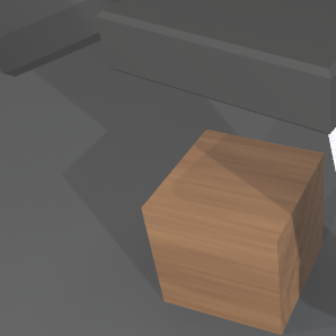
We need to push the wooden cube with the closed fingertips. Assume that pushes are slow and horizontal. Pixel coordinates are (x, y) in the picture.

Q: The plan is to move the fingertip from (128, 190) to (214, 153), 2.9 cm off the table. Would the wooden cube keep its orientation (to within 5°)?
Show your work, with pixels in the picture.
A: In the picture, it goes mostly right.
The center of mass is at (242, 228). Projected to the push's height, it's at (239, 201).
The push's line passes above the center of mass.
Pushing right, above the center of mass, turns it clockwise.
Answer: No
